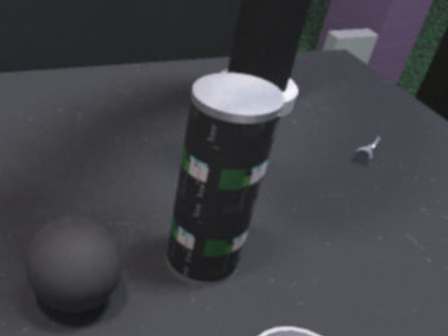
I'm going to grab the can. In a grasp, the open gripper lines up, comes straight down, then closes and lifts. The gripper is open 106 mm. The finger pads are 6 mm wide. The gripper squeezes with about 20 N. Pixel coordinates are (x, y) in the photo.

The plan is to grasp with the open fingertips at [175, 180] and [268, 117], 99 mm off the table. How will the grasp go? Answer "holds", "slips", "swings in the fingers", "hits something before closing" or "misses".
holds
